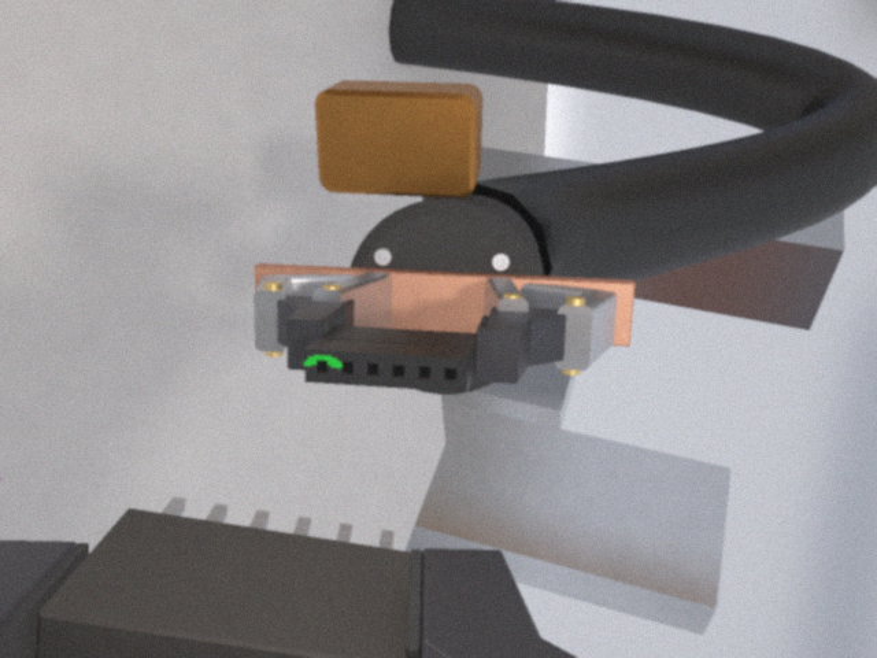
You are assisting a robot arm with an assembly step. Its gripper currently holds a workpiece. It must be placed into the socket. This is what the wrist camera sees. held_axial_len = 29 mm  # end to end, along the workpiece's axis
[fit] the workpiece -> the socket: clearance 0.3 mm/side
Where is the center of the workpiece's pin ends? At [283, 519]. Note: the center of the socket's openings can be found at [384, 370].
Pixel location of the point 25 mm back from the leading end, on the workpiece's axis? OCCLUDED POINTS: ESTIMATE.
[233, 642]
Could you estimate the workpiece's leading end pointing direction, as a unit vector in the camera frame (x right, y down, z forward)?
[-0.01, -0.21, 0.98]
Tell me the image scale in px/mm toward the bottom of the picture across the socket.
5.0
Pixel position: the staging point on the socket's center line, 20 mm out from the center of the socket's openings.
[360, 400]
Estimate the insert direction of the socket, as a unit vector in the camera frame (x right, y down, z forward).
[0.14, -0.20, 0.97]
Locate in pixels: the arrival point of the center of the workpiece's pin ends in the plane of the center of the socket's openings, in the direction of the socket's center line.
[384, 385]
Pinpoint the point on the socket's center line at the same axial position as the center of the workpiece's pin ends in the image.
[283, 496]
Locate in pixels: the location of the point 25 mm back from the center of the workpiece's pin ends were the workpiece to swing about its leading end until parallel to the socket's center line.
[193, 639]
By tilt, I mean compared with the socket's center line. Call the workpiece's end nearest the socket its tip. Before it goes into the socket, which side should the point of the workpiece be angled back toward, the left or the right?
It should be angled back toward the right.
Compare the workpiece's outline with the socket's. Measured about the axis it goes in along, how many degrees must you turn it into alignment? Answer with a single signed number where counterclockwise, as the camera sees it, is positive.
+8 degrees
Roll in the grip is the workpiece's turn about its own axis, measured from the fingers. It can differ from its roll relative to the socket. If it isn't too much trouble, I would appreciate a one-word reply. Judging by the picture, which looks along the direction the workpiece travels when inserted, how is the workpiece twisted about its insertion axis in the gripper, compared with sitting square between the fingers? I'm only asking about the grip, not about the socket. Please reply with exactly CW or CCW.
CW
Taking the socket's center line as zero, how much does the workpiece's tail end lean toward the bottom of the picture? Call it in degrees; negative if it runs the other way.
0
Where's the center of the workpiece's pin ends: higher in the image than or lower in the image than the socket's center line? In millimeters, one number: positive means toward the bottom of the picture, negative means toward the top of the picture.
+3.1
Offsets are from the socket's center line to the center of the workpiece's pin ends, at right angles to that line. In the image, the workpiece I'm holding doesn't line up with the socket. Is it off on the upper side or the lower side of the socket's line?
lower
